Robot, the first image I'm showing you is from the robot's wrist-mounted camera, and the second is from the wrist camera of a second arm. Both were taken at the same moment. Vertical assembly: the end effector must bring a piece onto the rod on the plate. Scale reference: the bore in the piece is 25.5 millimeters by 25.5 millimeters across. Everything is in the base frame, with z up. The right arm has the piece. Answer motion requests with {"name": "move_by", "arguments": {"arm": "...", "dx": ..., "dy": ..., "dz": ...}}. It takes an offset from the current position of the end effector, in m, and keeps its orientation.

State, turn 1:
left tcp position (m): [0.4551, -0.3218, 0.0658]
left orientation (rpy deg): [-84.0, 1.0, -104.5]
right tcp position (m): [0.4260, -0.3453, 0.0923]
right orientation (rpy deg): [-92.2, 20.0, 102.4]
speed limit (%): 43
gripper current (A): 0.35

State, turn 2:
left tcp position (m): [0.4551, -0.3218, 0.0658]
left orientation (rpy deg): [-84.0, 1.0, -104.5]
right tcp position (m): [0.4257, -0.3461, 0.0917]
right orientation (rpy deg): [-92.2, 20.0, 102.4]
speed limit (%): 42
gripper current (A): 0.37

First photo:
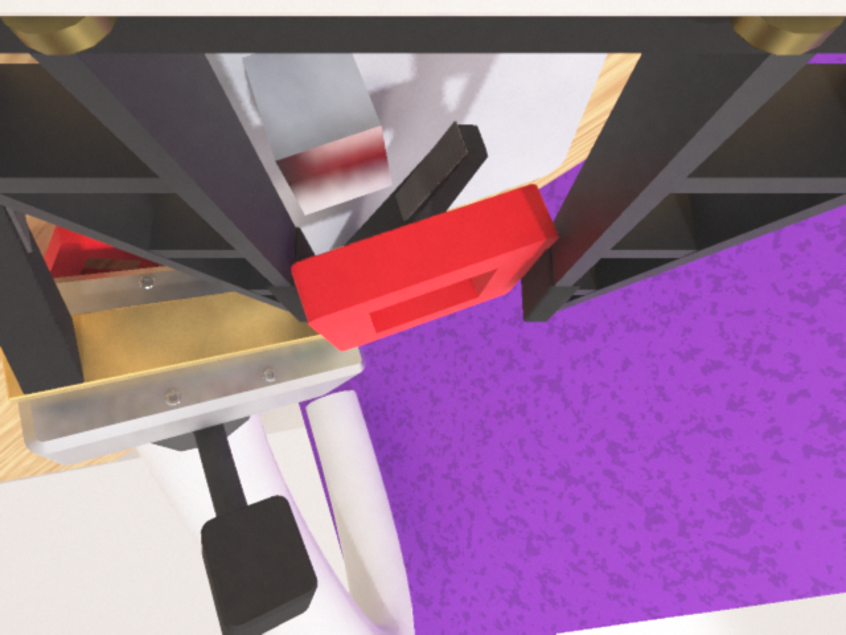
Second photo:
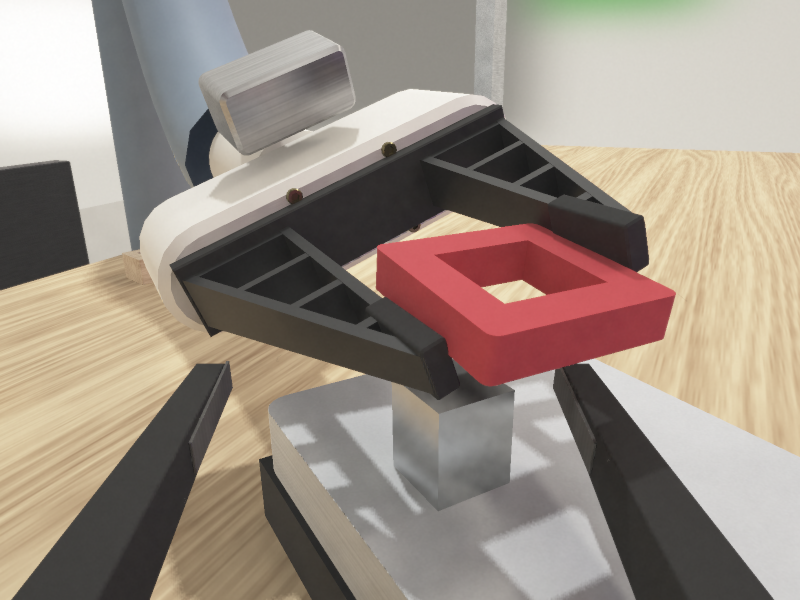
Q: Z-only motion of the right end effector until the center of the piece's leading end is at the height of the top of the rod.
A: {"name": "move_by", "arguments": {"arm": "right", "dx": 0.0000, "dy": 0.0000, "dz": -0.0191}}
